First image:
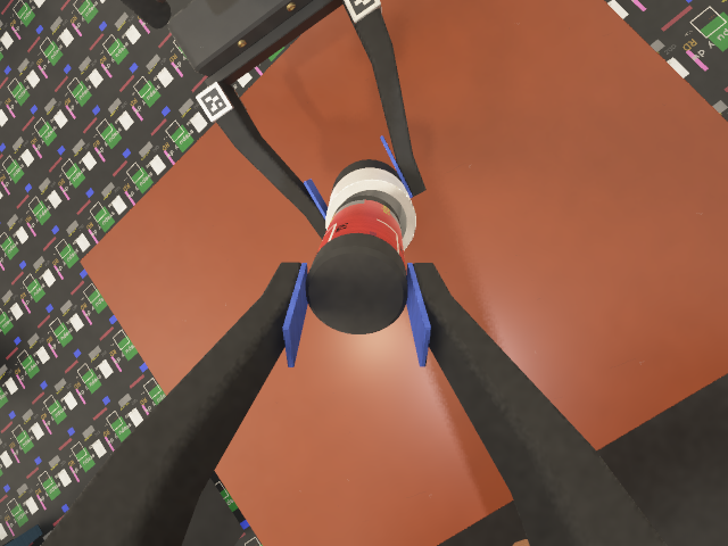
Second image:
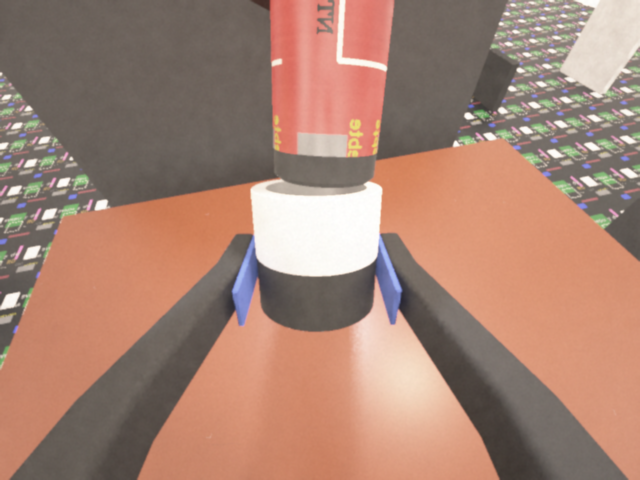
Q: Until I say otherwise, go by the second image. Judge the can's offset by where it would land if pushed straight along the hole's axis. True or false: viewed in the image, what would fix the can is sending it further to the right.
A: False
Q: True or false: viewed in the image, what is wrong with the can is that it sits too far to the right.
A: True
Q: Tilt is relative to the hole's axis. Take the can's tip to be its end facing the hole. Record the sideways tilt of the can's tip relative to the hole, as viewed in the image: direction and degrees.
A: Left, 2.4°
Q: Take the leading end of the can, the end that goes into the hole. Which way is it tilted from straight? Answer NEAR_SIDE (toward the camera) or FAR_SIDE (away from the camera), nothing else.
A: FAR_SIDE
